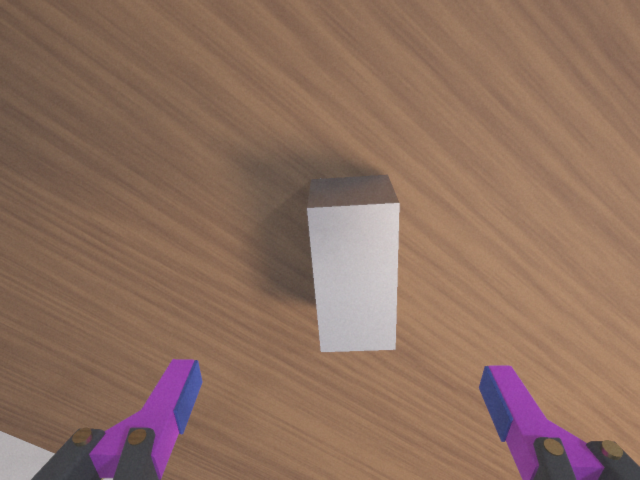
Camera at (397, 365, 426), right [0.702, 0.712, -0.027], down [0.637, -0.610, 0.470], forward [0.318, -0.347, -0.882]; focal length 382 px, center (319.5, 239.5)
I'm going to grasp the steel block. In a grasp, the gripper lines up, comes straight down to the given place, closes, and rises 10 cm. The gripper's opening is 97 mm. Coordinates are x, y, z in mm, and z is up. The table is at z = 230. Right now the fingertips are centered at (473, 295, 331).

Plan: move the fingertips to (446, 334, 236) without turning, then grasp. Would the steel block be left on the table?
Yes.

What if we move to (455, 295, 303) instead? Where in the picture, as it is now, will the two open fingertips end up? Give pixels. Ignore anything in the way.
(184, 291) and (429, 294)

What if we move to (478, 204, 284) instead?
(132, 391) and (310, 395)

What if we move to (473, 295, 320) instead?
(209, 347) and (470, 352)

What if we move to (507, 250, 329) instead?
(201, 460) and (431, 466)

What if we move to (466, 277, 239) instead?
(220, 255) and (390, 258)

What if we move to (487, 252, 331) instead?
(162, 442) and (406, 448)

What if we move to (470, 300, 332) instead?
(199, 359) and (486, 365)

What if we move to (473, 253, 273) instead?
(184, 325) and (371, 328)
